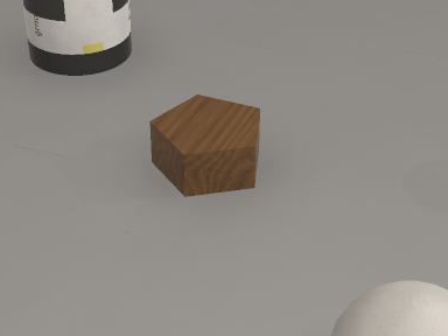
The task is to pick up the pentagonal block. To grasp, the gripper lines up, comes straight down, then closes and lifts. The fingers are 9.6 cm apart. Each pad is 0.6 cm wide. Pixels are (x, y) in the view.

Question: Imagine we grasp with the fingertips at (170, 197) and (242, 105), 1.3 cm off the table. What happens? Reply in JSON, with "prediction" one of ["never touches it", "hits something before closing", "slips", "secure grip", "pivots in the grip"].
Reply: {"prediction": "secure grip"}
